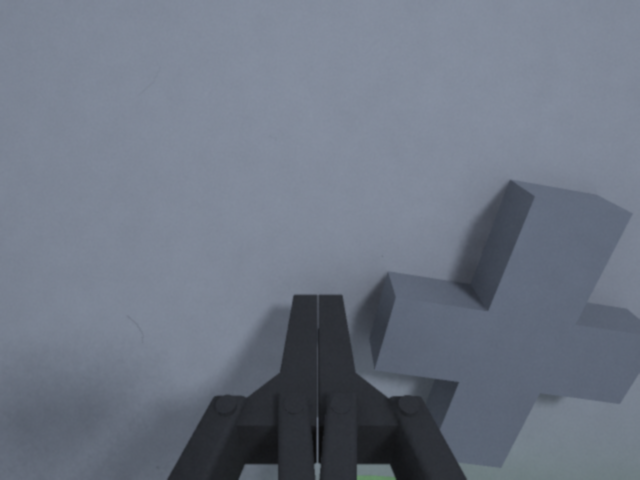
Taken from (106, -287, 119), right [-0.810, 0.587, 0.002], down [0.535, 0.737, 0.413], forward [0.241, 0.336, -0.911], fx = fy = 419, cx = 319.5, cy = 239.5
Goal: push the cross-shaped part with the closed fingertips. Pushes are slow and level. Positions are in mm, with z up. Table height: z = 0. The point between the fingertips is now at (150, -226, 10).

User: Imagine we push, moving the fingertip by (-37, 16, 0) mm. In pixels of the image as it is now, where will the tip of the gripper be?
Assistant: (446, 289)

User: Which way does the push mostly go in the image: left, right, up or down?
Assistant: right

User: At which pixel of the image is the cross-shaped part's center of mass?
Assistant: (505, 338)

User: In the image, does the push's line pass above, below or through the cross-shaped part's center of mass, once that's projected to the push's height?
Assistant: Above it

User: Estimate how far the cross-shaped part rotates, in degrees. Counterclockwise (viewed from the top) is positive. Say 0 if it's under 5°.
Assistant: -13

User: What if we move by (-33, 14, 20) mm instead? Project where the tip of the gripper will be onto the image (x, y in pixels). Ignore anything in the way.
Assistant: (454, 333)

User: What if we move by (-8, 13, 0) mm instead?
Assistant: (362, 330)

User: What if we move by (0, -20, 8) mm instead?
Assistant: (275, 281)

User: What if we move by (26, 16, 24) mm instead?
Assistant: (277, 445)
